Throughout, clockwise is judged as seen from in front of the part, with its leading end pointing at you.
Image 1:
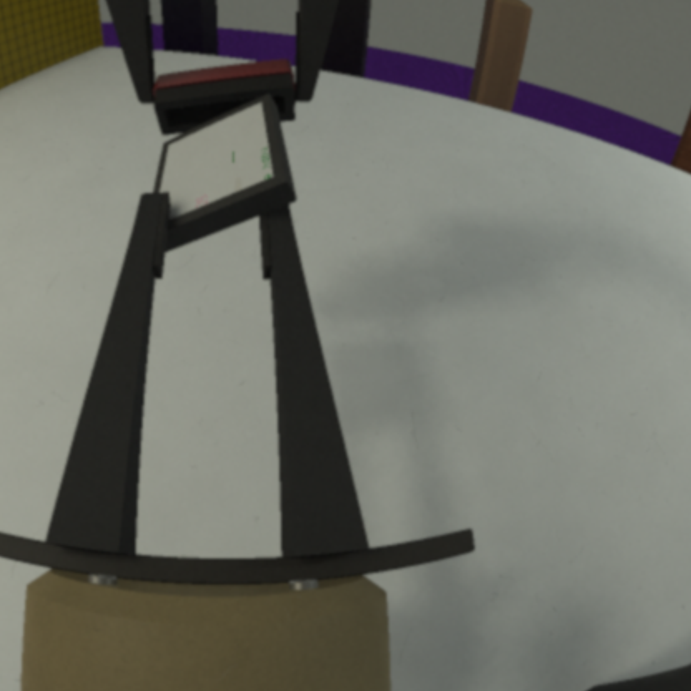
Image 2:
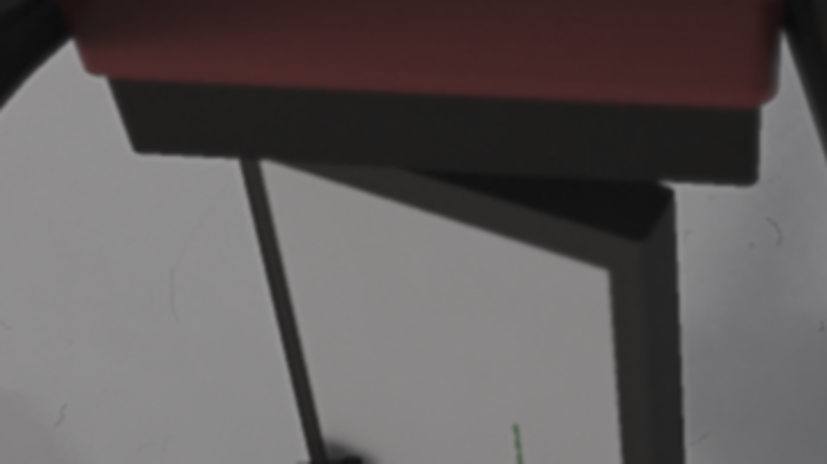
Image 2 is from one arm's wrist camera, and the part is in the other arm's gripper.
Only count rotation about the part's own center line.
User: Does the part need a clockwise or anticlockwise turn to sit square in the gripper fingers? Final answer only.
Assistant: anticlockwise

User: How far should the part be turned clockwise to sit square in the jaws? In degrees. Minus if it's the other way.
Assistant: -27.8
